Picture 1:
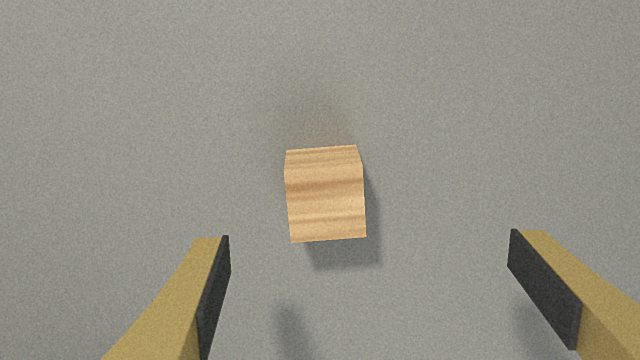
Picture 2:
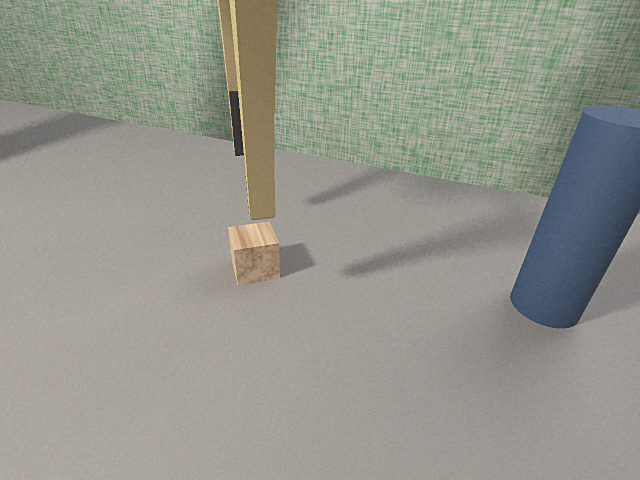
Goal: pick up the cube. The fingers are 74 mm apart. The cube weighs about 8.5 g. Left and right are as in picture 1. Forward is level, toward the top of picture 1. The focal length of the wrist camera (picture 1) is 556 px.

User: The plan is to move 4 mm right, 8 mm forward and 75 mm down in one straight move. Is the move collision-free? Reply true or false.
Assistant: false

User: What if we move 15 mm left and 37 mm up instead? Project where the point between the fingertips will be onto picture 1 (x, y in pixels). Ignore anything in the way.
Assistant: [313, 330]
